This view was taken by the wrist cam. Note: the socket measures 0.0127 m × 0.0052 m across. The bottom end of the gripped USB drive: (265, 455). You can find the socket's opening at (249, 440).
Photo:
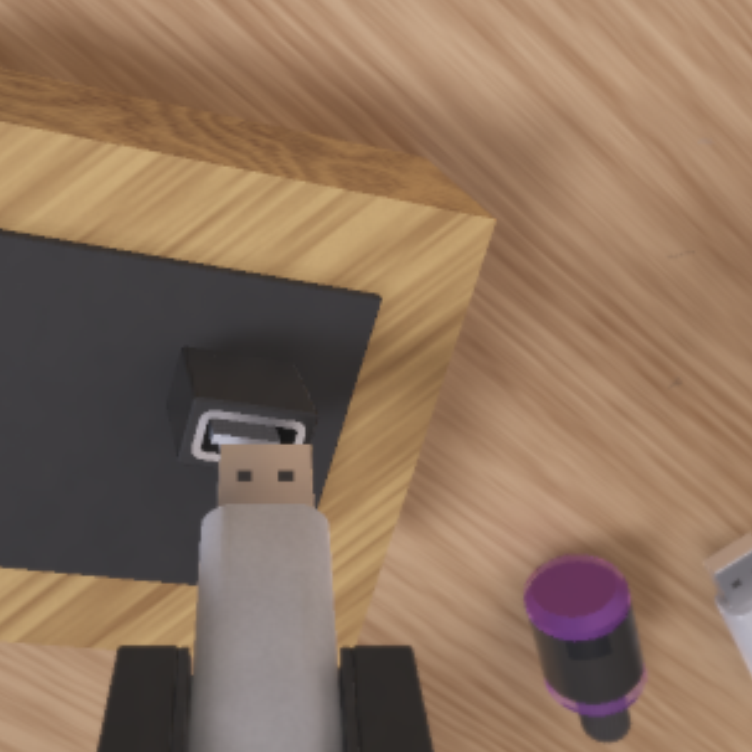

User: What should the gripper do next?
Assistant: Tilt the gripped USB drive's tail end 14.1° right and 10.3° toward the camera, pivoting on its tip. Twist it 16.3° clockwise, as seen from its tail end. Shift the gripped USB drive 1.4 mm left and 0.8 mm toward the camera. Then slide it straight in.

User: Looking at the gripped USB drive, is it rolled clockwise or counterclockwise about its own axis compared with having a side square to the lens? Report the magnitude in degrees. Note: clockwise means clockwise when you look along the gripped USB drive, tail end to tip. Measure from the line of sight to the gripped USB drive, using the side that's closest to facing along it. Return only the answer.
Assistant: 0.0°
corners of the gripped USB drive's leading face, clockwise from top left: (219, 442), (310, 442), (310, 467), (220, 467)
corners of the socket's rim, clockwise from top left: (208, 417), (298, 429), (288, 462), (199, 451)
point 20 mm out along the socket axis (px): (279, 532)
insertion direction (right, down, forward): [-0.19, -0.29, 0.94]
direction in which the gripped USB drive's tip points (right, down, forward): [0.00, -0.51, 0.86]
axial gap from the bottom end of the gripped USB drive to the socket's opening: 3.3 mm
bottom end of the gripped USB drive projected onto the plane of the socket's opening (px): (260, 441)
